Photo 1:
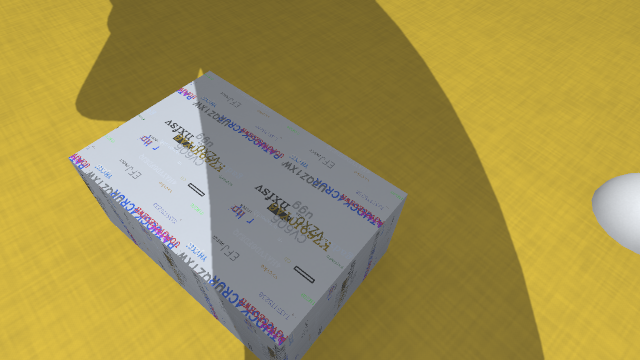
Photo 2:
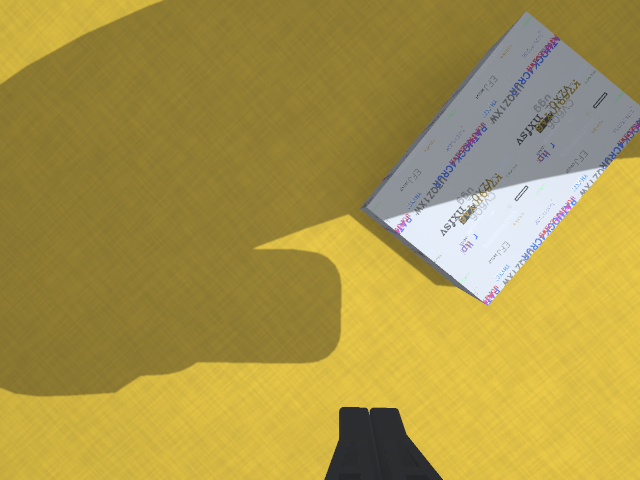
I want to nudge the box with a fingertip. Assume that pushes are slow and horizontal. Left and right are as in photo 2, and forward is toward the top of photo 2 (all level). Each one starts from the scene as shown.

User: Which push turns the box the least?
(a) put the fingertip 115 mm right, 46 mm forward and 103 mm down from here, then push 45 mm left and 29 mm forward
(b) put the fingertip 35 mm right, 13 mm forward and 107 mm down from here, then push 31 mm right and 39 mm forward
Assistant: (a)
